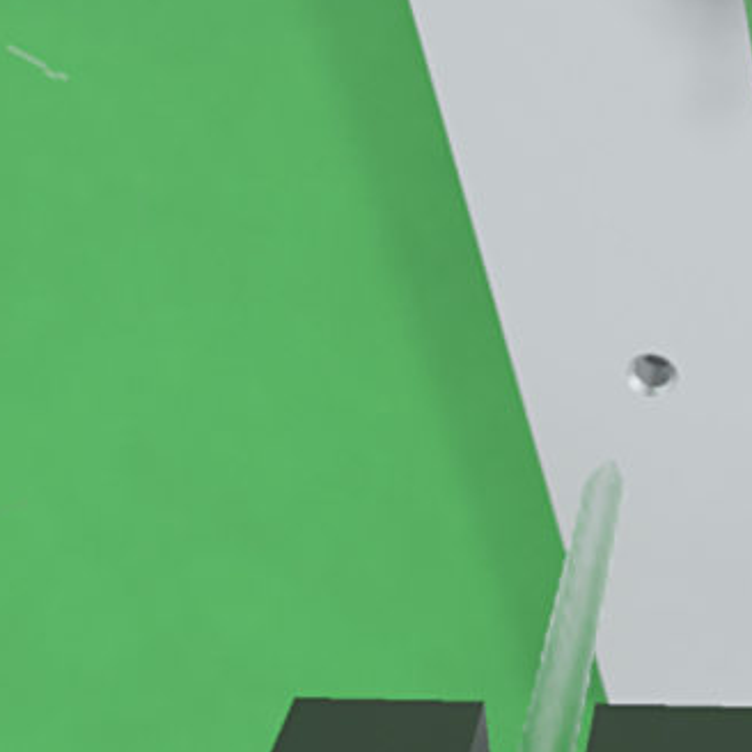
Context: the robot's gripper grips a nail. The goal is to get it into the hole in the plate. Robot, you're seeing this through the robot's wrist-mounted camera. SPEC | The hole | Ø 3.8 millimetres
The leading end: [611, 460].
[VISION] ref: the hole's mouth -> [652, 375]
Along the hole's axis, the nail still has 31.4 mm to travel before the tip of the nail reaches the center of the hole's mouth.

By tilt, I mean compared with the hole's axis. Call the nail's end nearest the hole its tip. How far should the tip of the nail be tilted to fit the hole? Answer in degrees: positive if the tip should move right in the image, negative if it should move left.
+2°

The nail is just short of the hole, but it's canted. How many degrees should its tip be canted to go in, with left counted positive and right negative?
-2°

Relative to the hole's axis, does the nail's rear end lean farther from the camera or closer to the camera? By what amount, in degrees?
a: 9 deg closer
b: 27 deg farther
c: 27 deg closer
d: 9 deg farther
a

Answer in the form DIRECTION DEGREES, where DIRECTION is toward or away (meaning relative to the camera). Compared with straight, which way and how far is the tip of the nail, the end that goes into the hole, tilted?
away 9

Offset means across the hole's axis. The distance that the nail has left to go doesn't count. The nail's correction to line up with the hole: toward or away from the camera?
Away

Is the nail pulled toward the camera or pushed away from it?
pulled

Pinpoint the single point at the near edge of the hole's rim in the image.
[656, 360]

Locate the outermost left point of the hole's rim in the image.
[633, 370]

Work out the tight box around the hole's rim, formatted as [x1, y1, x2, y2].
[633, 359, 671, 391]

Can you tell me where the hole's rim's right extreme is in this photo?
[670, 380]

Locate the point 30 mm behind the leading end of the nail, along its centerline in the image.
[562, 681]

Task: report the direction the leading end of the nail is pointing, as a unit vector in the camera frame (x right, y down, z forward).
[0.00, -0.46, 0.89]

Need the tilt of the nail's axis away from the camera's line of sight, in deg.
28 deg

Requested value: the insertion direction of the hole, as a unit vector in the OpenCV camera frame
[0.08, -0.59, 0.81]

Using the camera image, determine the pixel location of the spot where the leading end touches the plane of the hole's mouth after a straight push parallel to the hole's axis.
[667, 264]

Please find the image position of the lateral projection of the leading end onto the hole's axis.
[596, 581]

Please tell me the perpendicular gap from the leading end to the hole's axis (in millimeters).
13 mm
